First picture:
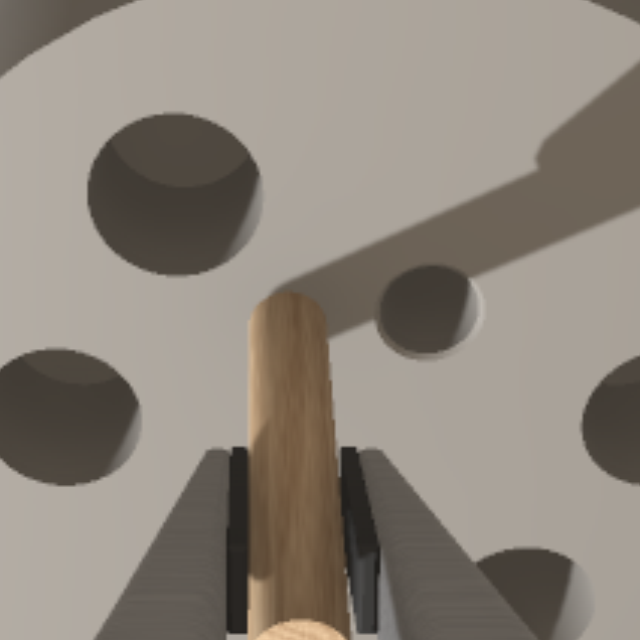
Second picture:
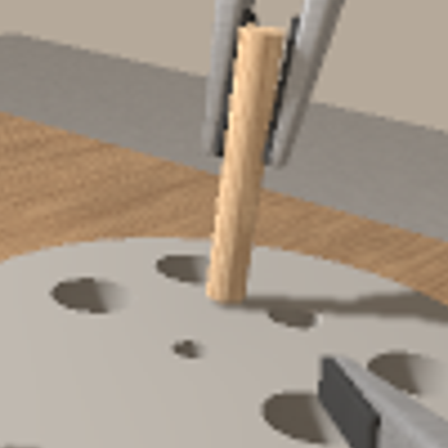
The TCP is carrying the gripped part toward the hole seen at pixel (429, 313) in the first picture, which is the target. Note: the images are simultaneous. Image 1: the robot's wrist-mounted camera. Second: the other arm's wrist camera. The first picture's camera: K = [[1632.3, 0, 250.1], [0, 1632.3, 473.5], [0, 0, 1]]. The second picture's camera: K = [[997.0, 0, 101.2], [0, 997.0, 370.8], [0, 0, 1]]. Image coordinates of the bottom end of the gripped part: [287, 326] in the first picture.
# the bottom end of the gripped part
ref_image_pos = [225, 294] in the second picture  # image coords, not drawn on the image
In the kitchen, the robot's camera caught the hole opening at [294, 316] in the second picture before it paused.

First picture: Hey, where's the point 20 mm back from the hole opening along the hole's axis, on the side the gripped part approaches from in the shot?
[444, 391]
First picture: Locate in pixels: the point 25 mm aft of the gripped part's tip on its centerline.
[291, 427]
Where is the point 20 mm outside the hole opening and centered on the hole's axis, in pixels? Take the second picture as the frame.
[307, 244]
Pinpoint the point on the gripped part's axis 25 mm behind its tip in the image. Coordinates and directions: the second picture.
[238, 204]
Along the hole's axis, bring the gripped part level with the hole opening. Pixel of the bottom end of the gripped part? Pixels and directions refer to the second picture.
[224, 301]
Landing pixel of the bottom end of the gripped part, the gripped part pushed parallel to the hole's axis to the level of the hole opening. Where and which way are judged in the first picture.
[287, 319]
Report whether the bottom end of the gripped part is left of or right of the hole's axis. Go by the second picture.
Left
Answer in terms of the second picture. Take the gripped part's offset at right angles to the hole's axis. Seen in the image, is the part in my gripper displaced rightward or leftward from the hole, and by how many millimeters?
Leftward, 18.8 mm
